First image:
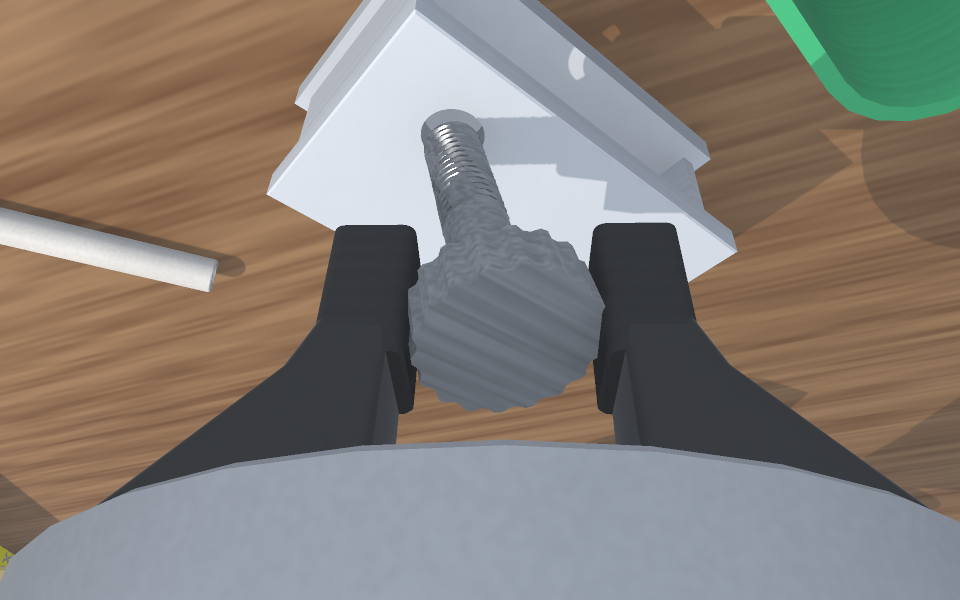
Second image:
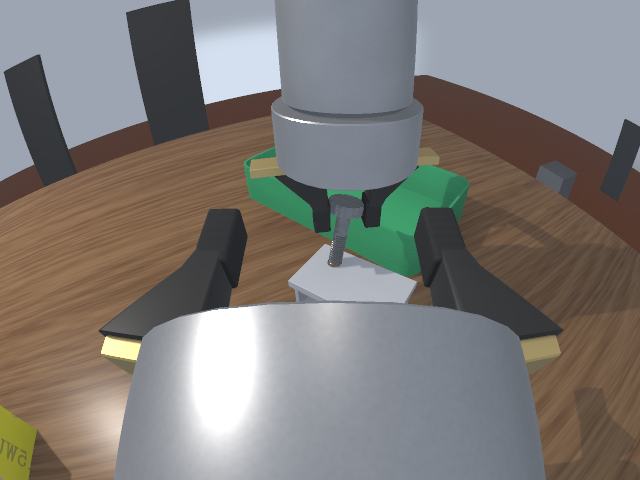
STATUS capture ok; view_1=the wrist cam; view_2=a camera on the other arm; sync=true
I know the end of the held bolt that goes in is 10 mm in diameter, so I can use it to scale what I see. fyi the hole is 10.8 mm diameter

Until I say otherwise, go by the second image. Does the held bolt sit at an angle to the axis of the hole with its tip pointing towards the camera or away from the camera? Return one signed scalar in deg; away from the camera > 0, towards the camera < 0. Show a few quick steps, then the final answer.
Tip at [334, 262]
30 mm back along its center line: [341, 226]
If it were straight, that would be at [334, 229]
The difference has a component of 4.9 px away from the camera
At about 0.9 px/mm, that's 4.9 / 0.9 = 5.4 mm
Its back end leans asin(5.4 / 30) = 10° that way, so its tip points towards the camera
Final answer: -10
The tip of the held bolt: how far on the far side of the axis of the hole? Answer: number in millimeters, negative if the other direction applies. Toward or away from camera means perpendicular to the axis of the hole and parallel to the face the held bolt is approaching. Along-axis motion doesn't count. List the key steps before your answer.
The second image: tip at [334, 262], hole at [334, 262]
The first image: tip at [452, 146], hole at [452, 136]
Let g be the gap along the axis, d the offset away from the second image's camera, and s the offset to the right in the second image
s ≈ 0.1 mm
In the second image it looks 0.1 mm out along the axis: 0.72 g + 0.69 d = 0.1
In the first image it looks 1.8 mm out along the axis: 0.6 g - 0.8 d + 0.03 s = 1.8
Solving: g = 1.3 mm, d = -1.2 mm
Final answer: -1.2
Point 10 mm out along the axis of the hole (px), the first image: [450, 174]
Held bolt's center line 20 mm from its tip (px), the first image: [471, 211]
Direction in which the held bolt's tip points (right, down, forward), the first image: [-0.17, -0.64, 0.75]
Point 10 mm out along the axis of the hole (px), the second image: [334, 252]
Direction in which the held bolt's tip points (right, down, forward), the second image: [-0.14, 0.86, 0.49]
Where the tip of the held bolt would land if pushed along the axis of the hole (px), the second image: [334, 263]
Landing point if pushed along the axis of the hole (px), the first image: [452, 142]
